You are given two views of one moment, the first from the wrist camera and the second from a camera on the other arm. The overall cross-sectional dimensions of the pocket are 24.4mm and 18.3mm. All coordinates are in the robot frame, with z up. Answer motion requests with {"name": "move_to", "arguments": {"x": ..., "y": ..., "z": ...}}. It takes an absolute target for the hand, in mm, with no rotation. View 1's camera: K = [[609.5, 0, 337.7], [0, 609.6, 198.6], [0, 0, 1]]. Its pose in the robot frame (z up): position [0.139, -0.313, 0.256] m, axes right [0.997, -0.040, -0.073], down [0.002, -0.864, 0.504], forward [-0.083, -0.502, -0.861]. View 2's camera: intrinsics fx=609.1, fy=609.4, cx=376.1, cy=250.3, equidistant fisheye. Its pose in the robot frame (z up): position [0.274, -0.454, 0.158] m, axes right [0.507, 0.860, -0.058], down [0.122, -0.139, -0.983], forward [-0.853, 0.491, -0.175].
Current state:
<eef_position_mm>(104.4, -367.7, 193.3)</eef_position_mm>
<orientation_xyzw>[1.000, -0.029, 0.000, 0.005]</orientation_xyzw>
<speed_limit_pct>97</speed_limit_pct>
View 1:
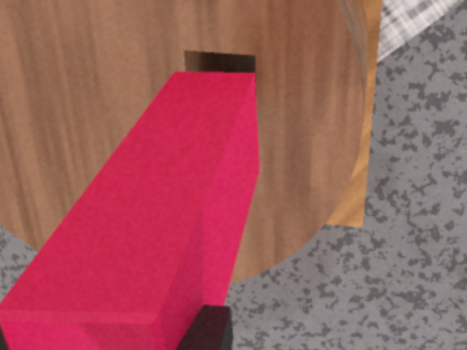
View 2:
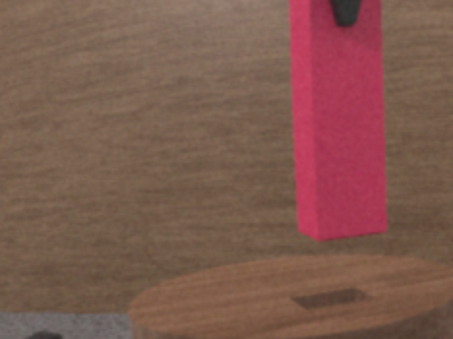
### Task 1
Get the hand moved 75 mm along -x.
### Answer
{"name": "move_to", "arguments": {"x": 29.4, "y": -367.7, "z": 193.3}}
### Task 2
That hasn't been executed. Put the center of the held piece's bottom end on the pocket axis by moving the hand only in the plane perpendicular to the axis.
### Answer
{"name": "move_to", "arguments": {"x": 99.1, "y": -370.6, "z": 193.3}}
